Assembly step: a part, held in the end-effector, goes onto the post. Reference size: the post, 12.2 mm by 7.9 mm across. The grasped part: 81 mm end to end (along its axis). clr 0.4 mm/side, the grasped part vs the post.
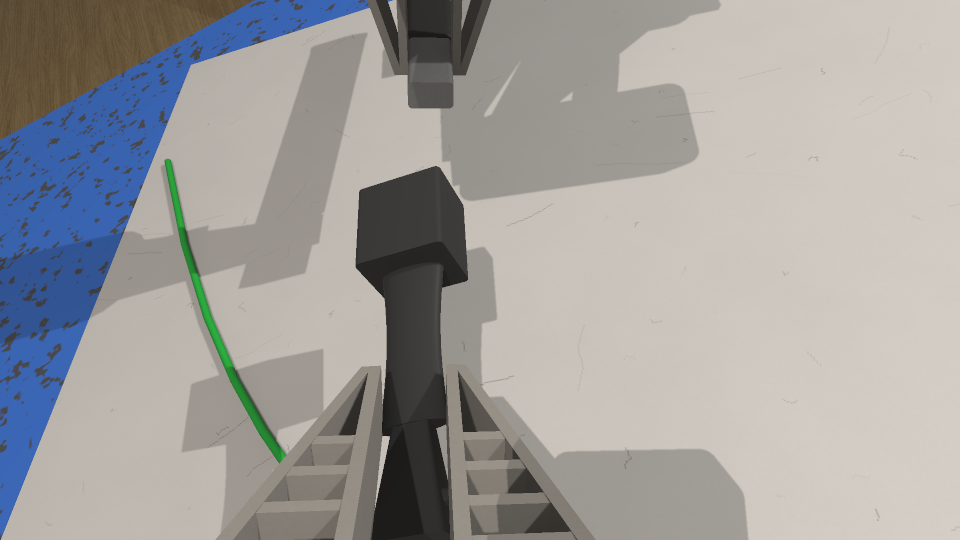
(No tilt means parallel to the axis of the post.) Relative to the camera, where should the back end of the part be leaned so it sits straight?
Toward the camera
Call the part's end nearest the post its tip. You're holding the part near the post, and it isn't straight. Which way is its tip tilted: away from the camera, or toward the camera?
toward
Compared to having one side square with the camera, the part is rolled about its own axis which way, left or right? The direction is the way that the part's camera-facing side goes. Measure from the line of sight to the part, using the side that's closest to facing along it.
left
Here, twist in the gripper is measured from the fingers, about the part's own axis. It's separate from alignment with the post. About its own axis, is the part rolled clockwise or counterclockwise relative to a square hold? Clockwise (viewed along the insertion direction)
counterclockwise
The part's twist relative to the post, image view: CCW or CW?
CCW
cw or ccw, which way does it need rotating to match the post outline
cw
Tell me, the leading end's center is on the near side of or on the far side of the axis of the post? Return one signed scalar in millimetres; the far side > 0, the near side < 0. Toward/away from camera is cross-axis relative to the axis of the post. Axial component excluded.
10.0
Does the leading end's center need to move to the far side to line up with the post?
no
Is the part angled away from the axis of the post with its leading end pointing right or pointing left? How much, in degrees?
left, 0.6°
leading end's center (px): [412, 198]
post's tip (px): [430, 95]
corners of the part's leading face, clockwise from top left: [357, 189], [438, 163], [465, 207], [389, 229]
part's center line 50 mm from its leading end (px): [413, 385]
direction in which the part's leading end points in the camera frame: [-0.06, -0.81, 0.58]
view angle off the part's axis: 48.7°
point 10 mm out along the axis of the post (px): [431, 116]
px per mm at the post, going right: 3.8
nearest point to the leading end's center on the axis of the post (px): [432, 165]
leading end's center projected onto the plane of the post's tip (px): [413, 127]
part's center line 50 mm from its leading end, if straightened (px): [410, 361]
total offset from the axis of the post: 11.1 mm
